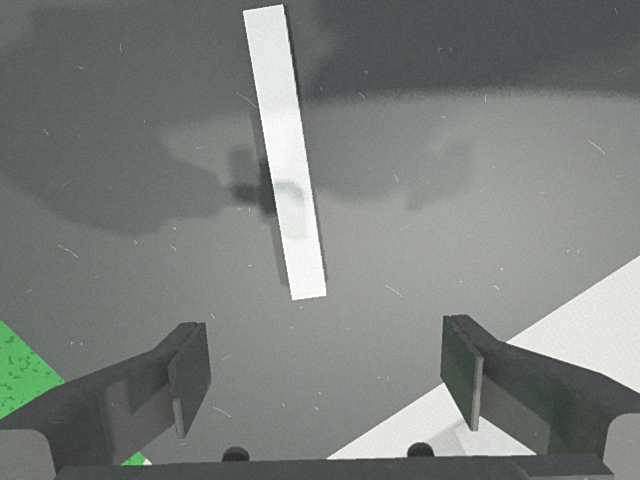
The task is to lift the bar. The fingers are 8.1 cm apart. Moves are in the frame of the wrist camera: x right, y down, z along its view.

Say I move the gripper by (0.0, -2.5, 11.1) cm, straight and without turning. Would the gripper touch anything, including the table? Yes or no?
No
